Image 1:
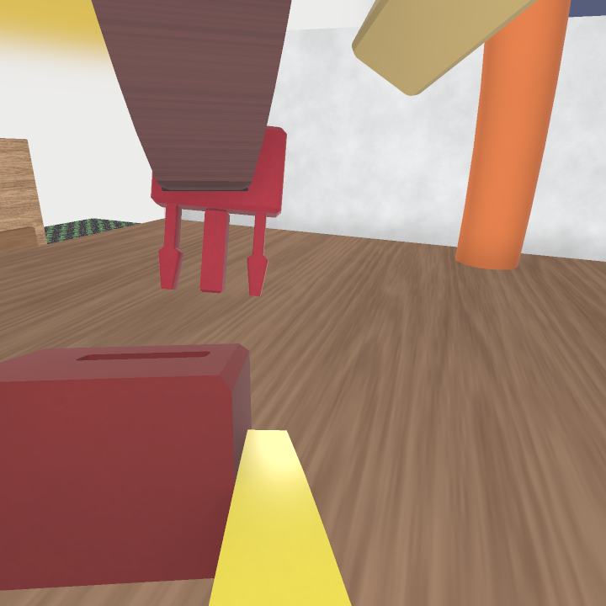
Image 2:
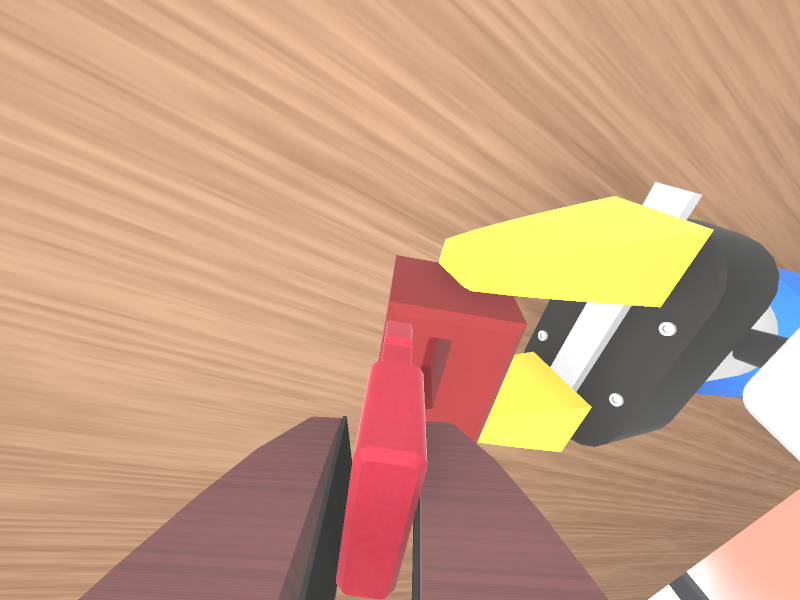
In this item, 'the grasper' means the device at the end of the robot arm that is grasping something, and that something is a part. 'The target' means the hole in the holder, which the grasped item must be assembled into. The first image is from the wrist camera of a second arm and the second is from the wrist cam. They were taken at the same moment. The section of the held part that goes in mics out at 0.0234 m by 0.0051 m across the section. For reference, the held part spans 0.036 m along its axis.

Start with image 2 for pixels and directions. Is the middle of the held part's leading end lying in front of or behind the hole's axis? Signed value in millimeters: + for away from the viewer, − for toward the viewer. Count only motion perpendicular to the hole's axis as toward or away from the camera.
-13.0

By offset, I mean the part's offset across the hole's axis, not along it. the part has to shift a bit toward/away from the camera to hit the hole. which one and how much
away, 13.0 mm

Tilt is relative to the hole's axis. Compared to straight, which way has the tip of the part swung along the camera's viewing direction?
Away from the camera

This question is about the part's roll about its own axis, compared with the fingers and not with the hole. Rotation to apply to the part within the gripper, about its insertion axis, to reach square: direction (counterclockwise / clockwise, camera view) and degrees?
counterclockwise, 9°

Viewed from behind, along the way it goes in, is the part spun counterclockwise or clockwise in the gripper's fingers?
clockwise
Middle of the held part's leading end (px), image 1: (212,292)
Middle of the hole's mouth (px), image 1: (145,355)
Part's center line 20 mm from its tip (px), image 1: (218,200)
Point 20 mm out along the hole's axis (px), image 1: (140,251)
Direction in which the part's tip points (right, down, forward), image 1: [-0.08, 1.00, 0.06]
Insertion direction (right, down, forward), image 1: [0.02, 1.00, 0.06]
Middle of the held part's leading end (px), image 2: (392,365)
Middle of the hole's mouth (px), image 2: (430,375)
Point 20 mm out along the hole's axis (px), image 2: (433,440)
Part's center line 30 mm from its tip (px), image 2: (379,494)
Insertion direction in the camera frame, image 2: [0.05, -0.50, 0.87]
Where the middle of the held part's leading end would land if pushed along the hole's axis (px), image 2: (395,333)
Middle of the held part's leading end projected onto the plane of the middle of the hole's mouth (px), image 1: (214,344)

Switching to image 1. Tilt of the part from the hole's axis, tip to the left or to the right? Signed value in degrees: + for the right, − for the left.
-5

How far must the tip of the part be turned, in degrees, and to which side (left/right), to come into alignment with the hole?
5 degrees, right

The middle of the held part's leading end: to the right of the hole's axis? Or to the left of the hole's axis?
Right

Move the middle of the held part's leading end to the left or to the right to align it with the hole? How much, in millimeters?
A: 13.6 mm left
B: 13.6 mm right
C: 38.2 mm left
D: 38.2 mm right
A

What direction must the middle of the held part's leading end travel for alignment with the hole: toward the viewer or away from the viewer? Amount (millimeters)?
Toward, 8.0 mm

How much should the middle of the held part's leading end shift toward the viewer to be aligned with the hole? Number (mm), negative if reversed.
8.0
